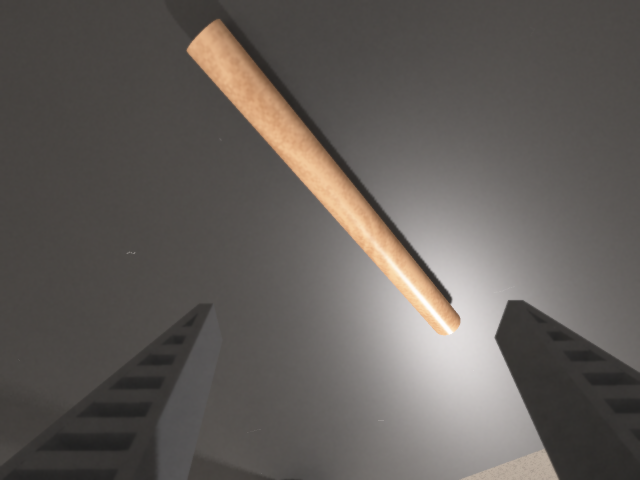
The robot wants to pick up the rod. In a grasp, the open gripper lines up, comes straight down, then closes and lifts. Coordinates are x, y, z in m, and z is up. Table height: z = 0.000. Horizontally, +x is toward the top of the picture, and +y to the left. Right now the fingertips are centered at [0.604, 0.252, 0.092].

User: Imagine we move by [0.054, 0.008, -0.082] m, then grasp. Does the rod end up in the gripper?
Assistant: No

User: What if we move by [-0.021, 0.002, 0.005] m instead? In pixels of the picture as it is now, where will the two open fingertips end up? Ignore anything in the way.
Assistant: [217, 379] and [481, 377]

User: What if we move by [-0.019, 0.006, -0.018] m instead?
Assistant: [223, 321] and [450, 319]

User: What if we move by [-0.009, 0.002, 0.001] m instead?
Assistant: [215, 345] and [489, 342]

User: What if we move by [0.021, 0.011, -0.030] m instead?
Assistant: [197, 214] and [446, 211]

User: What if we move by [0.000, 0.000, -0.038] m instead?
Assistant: [242, 251] and [458, 248]

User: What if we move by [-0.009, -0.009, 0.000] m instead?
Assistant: [249, 343] and [520, 340]

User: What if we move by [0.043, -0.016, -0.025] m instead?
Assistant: [271, 154] and [560, 149]

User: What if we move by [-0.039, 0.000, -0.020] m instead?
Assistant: [245, 353] and [453, 351]
